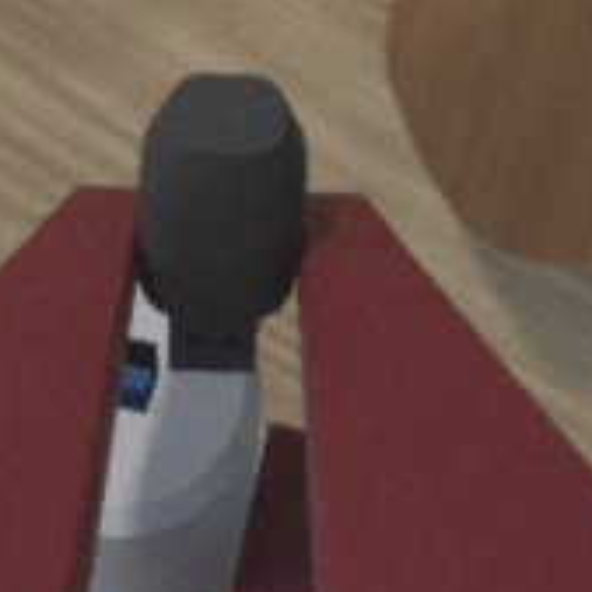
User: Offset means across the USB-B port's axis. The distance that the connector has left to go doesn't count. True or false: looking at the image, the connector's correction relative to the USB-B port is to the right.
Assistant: False

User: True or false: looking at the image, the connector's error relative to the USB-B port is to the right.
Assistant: True

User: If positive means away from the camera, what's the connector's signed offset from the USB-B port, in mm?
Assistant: -5.3 mm

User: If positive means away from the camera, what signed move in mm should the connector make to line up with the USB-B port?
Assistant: +5.3 mm

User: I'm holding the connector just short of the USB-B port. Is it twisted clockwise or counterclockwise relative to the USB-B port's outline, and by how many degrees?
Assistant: Counterclockwise, 12.9 degrees.

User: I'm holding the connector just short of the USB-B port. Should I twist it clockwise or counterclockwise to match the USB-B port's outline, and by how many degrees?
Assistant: Clockwise, 12.9 degrees.
